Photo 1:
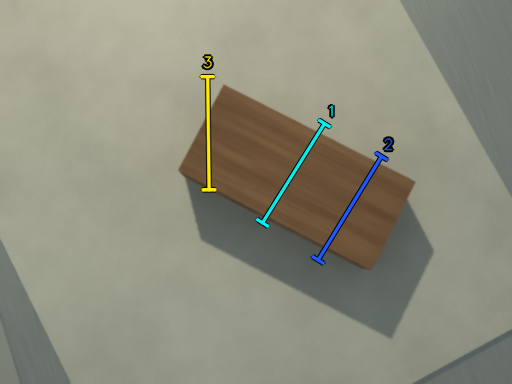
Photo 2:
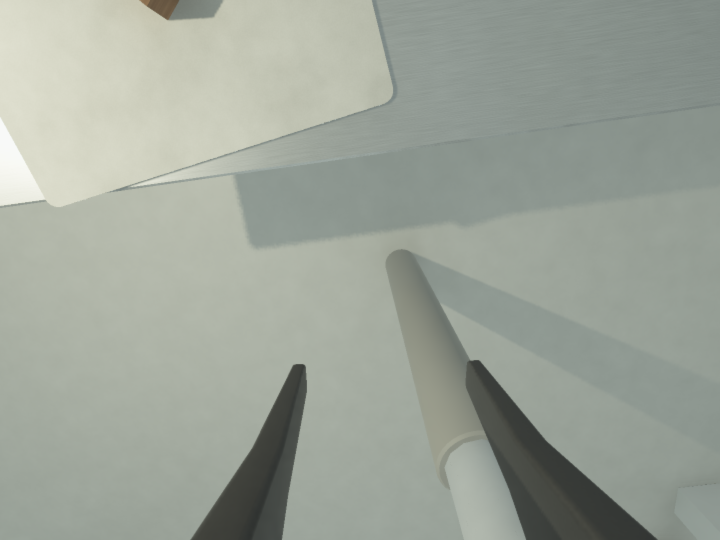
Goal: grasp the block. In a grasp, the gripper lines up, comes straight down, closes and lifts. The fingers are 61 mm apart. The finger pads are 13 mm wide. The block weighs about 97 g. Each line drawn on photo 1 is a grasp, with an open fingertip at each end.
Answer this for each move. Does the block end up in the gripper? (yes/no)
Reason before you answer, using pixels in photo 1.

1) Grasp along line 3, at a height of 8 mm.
Open fingertips: (207, 76) and (209, 189)
Way in: a finger hits the block at (215, 186).
Answer: no
